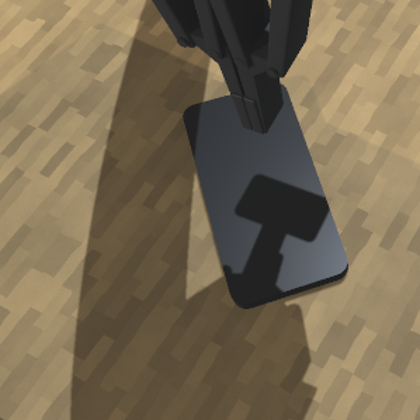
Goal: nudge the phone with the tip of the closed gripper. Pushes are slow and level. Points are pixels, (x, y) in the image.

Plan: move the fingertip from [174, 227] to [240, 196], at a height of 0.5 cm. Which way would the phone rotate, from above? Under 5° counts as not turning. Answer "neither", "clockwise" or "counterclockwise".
neither
